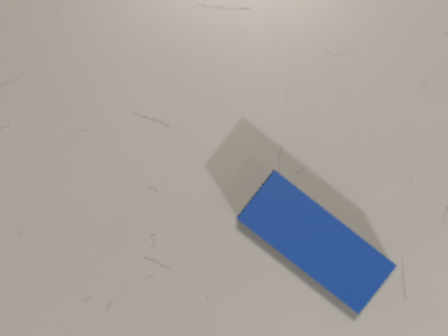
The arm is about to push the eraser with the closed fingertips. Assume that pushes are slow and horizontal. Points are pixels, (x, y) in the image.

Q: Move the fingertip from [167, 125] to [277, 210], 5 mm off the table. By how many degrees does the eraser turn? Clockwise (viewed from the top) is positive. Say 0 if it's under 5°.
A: 0
